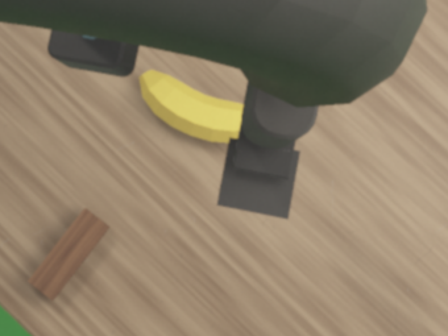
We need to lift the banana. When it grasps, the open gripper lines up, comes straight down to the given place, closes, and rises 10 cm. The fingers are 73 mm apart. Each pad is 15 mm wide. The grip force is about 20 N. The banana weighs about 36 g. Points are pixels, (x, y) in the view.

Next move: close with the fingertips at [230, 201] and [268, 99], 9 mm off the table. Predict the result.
It slips out of the fingers as they lift.
